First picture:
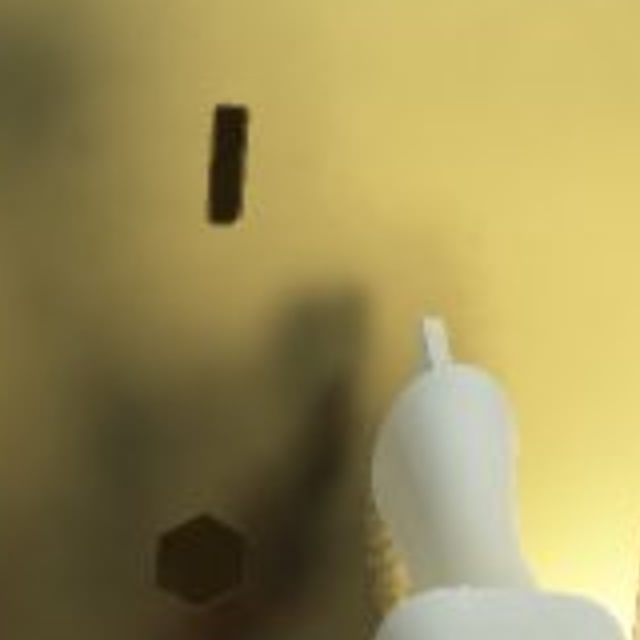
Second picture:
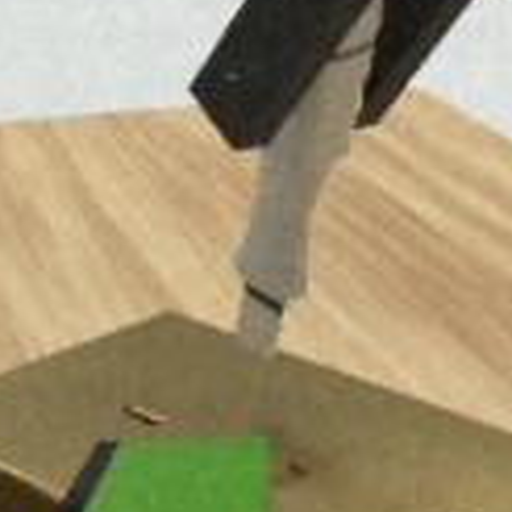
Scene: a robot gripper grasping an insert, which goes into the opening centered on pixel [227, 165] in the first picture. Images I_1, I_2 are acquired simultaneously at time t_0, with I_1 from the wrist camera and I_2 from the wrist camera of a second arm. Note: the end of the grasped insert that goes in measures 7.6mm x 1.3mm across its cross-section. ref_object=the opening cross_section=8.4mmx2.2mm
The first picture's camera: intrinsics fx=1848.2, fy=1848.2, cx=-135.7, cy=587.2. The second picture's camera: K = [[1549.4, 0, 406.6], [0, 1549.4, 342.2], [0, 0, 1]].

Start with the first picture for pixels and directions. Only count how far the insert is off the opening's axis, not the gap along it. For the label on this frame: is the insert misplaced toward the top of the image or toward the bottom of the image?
Bottom
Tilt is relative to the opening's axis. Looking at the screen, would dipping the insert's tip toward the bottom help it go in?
Yes
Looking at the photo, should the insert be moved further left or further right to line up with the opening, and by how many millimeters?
Further left, 12.8 mm
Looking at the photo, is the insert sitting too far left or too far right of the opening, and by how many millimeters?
Too far right, 12.8 mm
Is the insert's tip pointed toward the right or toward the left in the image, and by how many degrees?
Toward the right, 5°
